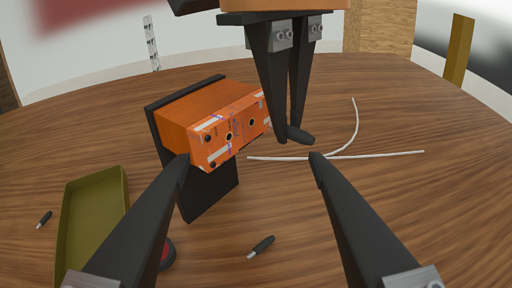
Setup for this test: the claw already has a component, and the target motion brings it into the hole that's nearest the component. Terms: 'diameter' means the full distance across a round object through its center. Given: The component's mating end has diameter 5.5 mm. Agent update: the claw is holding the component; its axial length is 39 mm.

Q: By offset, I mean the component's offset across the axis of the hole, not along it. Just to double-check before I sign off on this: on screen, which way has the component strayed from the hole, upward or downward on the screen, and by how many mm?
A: Upward, 3.3 mm
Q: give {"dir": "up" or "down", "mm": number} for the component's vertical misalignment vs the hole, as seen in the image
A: {"dir": "up", "mm": 3.3}
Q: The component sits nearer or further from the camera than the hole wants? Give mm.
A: Nearer, 8.4 mm.
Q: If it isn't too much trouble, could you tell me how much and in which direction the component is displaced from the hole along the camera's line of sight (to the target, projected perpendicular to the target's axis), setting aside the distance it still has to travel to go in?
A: 8.4 mm toward the camera
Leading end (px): [269, 124]
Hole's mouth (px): [251, 122]
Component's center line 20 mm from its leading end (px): [290, 132]
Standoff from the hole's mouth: 22.4 mm
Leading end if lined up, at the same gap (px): [273, 130]
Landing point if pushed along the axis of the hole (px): [247, 116]
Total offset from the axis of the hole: 9.0 mm
